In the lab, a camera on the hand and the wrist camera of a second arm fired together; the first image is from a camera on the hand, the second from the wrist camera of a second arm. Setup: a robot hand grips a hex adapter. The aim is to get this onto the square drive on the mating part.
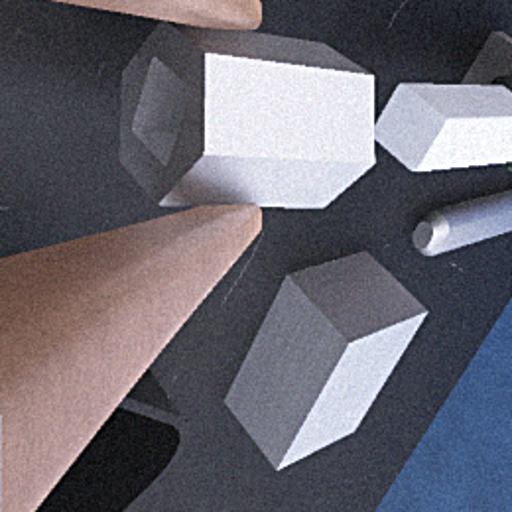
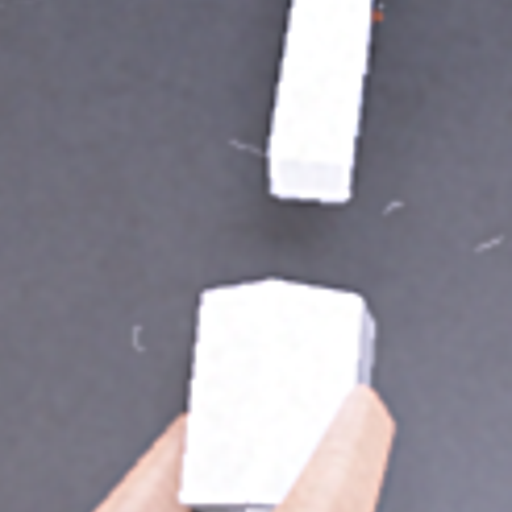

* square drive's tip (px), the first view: (407, 127)
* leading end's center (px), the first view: (324, 124)
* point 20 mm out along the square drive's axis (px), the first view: (343, 130)
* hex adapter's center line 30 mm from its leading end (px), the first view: (179, 112)
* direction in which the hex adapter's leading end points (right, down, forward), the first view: [0.81, 0.08, 0.58]
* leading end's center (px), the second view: (291, 307)
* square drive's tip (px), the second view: (308, 178)
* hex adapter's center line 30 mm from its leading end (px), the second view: (273, 491)
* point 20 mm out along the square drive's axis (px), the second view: (293, 283)
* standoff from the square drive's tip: 23.4 mm
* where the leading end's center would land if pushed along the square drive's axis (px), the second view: (309, 184)
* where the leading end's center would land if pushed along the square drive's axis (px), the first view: (400, 122)
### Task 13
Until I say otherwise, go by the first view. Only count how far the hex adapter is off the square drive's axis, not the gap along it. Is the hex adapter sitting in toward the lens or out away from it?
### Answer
out
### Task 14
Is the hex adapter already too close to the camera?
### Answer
No
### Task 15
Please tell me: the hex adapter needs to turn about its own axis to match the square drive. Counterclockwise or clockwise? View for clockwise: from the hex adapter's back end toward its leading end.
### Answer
clockwise
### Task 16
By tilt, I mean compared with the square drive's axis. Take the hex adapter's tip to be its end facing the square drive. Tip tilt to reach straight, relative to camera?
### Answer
10° away from the camera.
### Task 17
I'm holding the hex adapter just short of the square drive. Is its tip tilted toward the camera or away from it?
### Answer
Toward the camera.
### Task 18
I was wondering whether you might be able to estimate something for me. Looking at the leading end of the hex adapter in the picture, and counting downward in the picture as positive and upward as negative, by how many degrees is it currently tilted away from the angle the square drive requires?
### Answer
+5°
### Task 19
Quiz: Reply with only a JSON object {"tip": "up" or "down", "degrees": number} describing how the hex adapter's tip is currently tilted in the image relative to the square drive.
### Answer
{"tip": "down", "degrees": 5}
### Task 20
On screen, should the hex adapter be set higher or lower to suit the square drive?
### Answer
lower
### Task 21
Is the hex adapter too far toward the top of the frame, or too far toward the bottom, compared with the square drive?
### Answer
Too far toward the top
